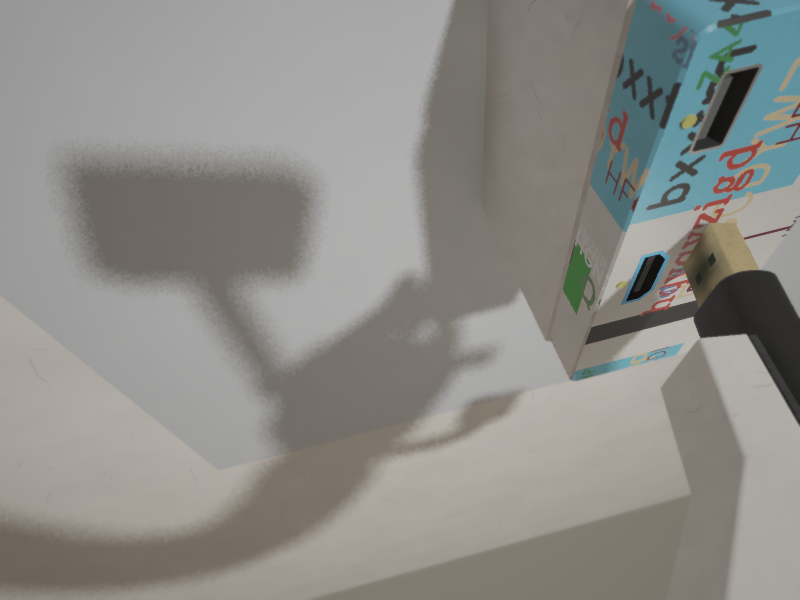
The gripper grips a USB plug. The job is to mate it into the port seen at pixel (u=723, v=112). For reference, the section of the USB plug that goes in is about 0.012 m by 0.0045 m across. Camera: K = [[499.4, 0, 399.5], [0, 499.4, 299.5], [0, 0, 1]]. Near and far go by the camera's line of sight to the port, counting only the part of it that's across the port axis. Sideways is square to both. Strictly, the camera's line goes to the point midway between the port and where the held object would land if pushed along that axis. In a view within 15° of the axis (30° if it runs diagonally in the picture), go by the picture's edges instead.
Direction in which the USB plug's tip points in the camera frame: [0.02, -0.81, 0.58]
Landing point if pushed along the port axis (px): (700, 237)
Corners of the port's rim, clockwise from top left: (725, 74), (760, 66), (721, 144), (691, 152)
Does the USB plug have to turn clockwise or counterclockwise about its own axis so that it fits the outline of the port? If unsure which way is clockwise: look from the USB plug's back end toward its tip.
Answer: Counterclockwise
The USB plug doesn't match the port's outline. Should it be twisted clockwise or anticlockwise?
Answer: anticlockwise
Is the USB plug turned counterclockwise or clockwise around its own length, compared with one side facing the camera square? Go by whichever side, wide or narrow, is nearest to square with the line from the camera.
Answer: Clockwise
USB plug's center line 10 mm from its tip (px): (727, 288)
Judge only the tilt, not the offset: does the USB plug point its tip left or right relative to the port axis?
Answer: Right
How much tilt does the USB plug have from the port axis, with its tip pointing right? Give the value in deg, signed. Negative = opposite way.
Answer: 10
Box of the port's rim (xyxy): [691, 66, 760, 152]
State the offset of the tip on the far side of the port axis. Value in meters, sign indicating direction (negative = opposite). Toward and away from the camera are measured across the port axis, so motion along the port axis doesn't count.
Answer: 0.0260
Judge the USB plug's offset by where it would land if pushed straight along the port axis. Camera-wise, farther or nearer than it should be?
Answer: Farther
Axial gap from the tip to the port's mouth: 0.0021 m
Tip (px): (707, 245)
